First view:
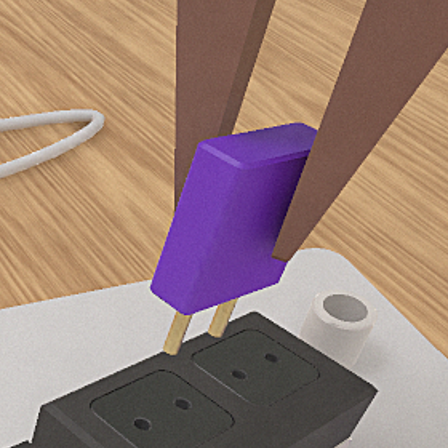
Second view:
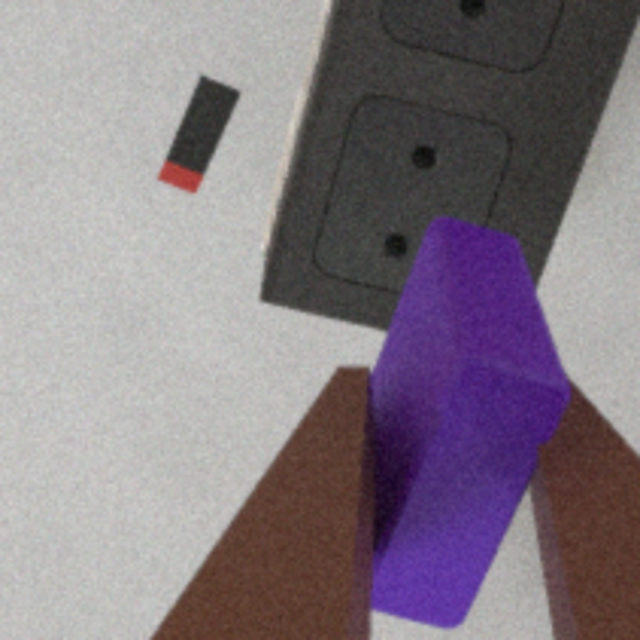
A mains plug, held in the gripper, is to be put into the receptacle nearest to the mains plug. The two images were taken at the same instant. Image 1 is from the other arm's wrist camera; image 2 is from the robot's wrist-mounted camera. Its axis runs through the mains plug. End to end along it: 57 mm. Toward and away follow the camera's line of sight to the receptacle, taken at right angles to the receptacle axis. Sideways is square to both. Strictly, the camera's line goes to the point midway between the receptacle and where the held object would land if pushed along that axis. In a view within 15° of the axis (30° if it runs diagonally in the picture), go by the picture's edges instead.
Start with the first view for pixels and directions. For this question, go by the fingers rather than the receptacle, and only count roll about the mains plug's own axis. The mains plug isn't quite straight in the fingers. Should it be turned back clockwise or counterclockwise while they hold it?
It should be turned back counterclockwise, 23 degrees.
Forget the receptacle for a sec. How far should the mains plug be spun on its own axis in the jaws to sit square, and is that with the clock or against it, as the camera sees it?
23 degrees against the clock
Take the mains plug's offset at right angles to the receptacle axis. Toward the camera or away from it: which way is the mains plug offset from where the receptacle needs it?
Toward
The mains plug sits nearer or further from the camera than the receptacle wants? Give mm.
Nearer, 2.1 mm.
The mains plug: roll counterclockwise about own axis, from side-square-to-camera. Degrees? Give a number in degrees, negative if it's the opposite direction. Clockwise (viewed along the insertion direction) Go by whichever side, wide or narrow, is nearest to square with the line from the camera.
-30
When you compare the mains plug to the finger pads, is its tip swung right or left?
Left
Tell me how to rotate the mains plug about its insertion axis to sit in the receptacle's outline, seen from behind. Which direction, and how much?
Counterclockwise, 3 degrees
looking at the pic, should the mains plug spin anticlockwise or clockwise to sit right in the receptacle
anticlockwise
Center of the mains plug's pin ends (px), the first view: x=192, y=342
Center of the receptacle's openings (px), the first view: x=162, y=413
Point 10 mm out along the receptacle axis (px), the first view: x=173, y=387
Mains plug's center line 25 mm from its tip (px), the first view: x=224, y=264
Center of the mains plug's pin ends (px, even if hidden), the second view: x=425, y=280
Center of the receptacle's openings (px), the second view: x=410, y=202
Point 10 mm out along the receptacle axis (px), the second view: x=413, y=224
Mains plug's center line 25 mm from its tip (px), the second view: x=437, y=359
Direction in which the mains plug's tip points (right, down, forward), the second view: [0.02, -0.38, 0.92]
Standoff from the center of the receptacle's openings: 28.1 mm
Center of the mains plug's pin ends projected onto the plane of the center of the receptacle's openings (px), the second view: x=414, y=212
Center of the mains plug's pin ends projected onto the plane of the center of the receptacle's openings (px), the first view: x=162, y=417
